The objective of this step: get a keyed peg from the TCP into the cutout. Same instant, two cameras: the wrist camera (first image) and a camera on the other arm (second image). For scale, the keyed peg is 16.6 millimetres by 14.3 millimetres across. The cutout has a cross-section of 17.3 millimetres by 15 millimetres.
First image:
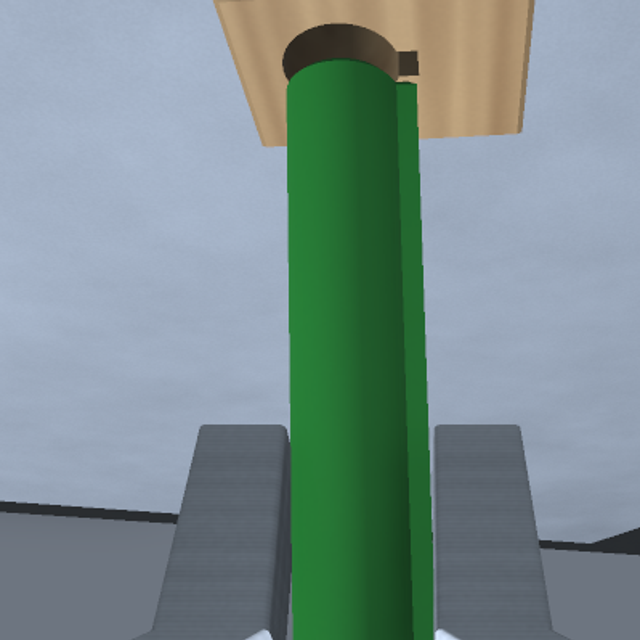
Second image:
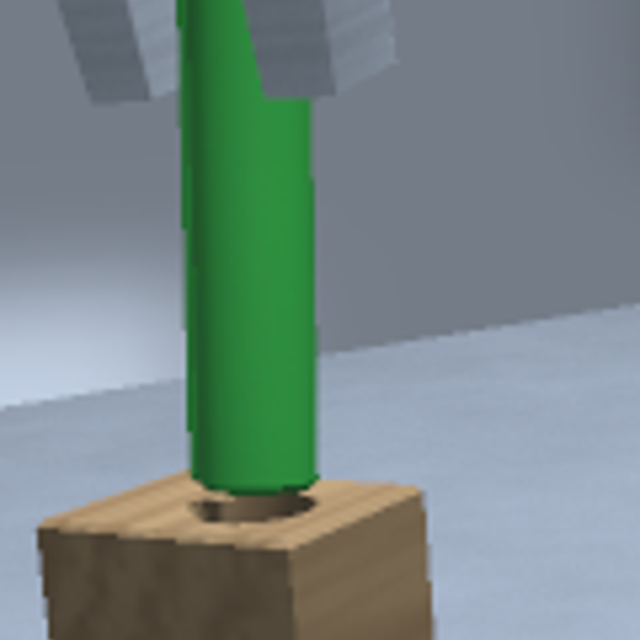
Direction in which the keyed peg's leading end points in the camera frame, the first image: [-0.03, -0.99, 0.15]

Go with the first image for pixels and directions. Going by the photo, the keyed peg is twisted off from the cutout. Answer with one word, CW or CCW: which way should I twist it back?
CCW

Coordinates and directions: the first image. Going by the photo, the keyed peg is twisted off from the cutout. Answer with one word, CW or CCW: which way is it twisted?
CW
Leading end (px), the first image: [342, 87]
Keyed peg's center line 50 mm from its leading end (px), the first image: [351, 473]
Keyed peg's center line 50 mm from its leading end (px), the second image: [249, 63]
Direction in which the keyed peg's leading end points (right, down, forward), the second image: [0.01, 0.99, 0.12]
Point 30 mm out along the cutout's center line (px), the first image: [342, 281]
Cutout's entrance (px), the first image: [341, 67]

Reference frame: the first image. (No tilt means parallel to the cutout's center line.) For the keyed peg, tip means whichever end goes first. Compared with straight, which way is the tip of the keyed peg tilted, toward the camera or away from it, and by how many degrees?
Toward the camera, 6.7°

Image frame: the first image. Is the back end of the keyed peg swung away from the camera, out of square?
Yes
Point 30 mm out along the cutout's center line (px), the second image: [232, 257]
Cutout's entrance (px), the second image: [255, 508]
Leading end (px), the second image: [259, 488]
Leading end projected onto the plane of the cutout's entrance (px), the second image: [260, 506]

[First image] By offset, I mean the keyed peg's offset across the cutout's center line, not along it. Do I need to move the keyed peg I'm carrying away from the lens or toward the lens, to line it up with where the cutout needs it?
I need to move it toward the lens.

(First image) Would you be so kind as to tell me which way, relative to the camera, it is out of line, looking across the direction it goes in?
Away from the camera
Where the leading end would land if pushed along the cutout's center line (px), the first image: [342, 72]
